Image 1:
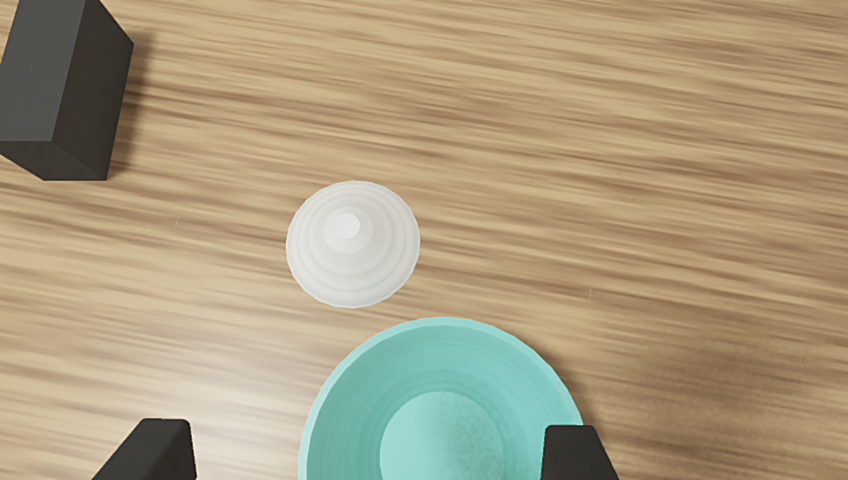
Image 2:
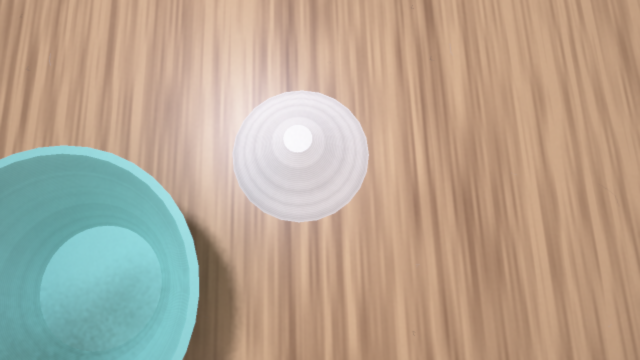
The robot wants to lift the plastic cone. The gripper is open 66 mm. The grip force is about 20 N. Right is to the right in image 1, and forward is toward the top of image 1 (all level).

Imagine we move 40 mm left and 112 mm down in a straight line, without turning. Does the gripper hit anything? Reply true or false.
false
